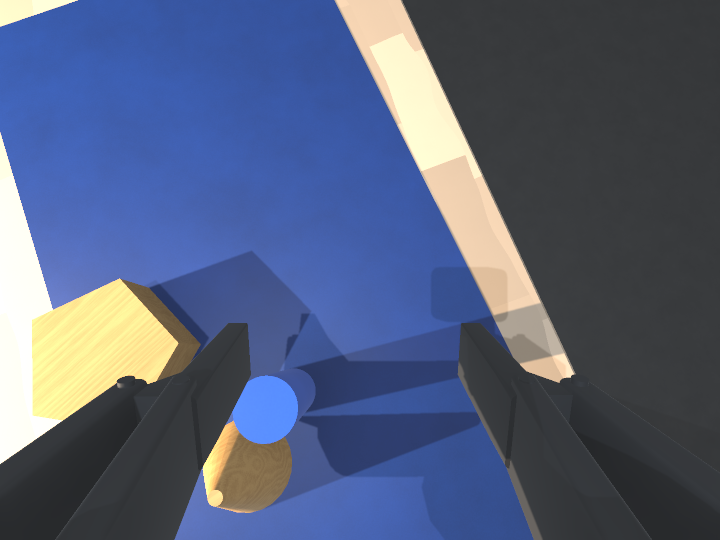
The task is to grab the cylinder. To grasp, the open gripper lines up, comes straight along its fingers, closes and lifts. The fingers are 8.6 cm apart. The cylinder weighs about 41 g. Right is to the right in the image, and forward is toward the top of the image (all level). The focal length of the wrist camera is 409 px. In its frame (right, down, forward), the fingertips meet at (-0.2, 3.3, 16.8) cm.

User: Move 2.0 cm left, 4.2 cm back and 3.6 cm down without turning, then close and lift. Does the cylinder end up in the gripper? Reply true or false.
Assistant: false

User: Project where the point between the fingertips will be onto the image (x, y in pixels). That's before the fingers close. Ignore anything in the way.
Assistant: (312, 439)

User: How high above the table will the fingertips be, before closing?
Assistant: 5.1 cm
